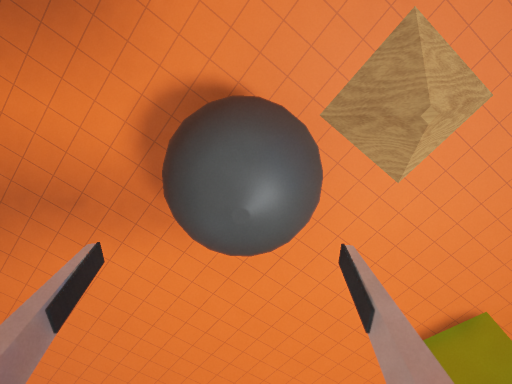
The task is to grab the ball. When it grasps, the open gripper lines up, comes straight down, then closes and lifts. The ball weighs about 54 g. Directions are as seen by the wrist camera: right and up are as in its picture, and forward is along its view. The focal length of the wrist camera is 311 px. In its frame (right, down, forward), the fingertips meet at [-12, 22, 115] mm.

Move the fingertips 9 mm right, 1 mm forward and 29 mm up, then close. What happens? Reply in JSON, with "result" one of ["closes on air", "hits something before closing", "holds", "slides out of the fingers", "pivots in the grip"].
{"result": "holds"}

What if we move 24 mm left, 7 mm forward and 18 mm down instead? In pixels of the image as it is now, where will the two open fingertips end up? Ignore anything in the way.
[48, 294] and [272, 295]

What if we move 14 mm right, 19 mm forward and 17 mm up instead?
[157, 203] and [360, 205]
